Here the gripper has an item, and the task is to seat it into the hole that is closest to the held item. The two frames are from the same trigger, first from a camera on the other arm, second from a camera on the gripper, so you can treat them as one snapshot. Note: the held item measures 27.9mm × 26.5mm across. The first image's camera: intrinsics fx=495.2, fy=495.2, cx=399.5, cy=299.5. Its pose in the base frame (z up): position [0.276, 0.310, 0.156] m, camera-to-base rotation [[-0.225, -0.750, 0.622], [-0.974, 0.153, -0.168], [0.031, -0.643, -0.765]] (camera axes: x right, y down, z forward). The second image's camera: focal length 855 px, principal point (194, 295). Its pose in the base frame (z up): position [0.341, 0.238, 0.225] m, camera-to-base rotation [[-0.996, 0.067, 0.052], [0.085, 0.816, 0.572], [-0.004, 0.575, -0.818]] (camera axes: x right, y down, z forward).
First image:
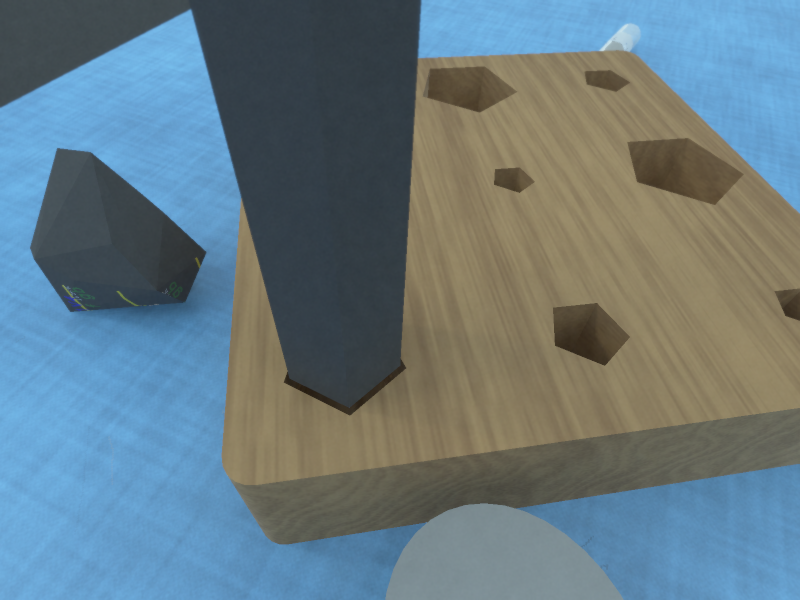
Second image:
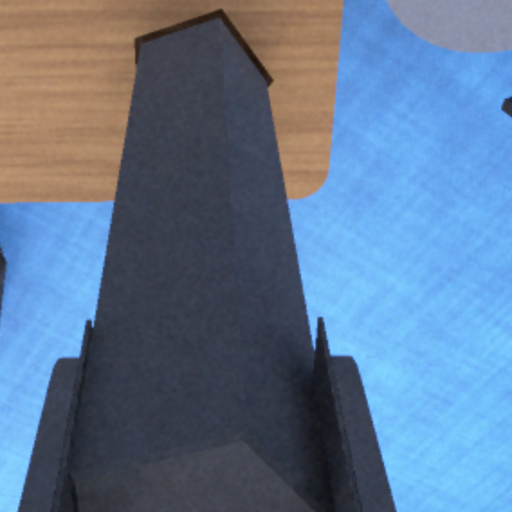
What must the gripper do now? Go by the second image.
It's lined up and straight, so push it straight in.
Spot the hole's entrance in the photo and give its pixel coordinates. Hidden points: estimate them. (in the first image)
(344, 358)
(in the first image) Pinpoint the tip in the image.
(344, 358)
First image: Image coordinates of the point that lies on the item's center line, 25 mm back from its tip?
(338, 295)
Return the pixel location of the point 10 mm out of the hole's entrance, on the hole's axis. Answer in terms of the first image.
(342, 335)
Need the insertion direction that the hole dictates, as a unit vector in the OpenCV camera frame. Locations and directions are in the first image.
[-0.03, 0.64, 0.76]
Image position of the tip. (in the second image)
(198, 81)
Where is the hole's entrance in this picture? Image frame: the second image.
(198, 81)
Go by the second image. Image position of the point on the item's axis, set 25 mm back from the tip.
(197, 129)
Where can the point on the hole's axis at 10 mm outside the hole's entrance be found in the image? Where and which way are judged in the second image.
(198, 99)
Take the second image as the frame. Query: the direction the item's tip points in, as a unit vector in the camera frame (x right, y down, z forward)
[0.00, -0.57, 0.82]
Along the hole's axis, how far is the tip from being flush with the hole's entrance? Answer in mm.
0.1 mm
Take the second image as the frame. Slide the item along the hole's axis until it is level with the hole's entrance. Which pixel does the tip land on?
(198, 81)
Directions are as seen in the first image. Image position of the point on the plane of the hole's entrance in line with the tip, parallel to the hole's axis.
(344, 358)
